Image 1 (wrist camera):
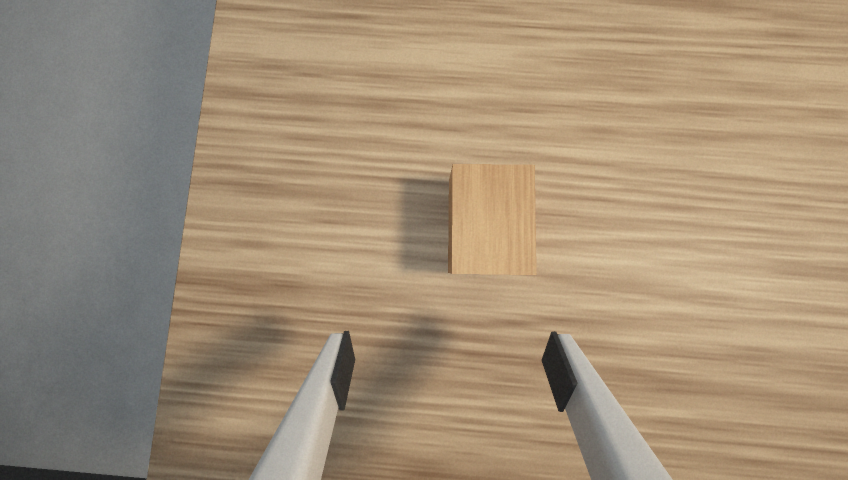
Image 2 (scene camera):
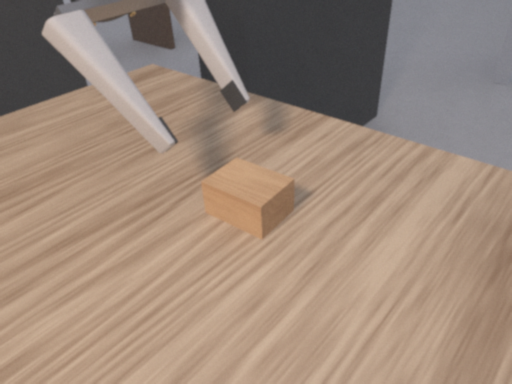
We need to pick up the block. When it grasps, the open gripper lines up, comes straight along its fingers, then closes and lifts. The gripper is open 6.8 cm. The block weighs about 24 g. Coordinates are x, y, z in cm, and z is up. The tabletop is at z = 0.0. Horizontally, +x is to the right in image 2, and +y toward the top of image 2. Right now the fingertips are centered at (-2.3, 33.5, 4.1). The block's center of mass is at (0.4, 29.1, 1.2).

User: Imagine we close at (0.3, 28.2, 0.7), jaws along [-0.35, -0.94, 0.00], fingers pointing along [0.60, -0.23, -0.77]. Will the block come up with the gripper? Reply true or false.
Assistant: true
